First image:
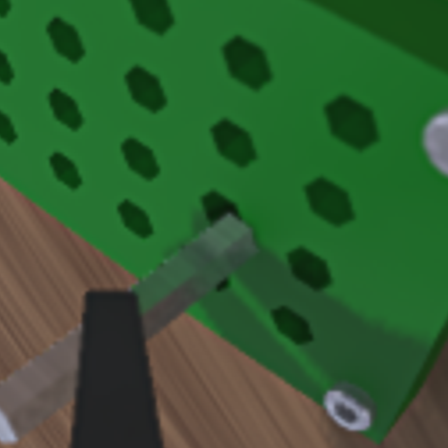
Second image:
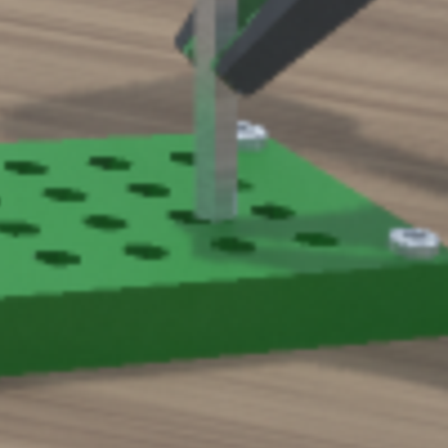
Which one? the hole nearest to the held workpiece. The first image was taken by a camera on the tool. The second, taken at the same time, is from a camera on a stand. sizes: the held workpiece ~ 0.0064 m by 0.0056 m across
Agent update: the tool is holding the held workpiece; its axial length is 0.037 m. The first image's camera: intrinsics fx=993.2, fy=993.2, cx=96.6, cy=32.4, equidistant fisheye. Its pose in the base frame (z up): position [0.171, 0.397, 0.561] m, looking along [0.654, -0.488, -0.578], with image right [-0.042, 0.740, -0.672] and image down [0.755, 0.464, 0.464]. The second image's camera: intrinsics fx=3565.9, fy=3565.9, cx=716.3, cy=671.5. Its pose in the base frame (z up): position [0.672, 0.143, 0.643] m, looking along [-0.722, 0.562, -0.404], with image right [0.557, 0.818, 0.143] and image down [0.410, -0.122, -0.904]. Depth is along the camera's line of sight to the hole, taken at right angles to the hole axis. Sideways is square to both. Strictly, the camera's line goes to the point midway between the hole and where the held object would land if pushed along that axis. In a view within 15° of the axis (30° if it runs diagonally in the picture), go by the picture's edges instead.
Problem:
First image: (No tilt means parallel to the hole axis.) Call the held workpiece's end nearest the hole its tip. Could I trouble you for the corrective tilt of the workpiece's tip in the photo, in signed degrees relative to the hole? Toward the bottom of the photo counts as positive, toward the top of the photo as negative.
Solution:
-5°
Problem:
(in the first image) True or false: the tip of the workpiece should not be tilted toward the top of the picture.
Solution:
False
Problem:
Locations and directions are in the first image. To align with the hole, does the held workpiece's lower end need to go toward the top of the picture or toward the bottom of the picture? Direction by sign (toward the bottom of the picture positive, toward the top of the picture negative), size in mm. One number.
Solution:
-3
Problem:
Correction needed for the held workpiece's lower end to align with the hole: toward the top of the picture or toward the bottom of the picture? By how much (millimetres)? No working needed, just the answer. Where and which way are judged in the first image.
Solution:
3 mm up
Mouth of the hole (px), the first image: x=221, y=212
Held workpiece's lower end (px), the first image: x=238, y=234
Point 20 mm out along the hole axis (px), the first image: x=108, y=316
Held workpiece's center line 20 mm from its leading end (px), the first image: x=116, y=330
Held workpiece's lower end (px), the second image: x=215, y=216
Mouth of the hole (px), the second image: x=190, y=217
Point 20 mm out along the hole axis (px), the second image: x=203, y=72
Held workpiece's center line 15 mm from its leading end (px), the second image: x=215, y=108
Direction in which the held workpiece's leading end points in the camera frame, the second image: [-0.07, 0.90, 0.43]
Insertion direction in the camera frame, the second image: [-0.14, 0.90, 0.40]
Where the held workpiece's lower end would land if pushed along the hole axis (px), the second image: x=215, y=219
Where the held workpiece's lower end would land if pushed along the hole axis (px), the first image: x=240, y=233
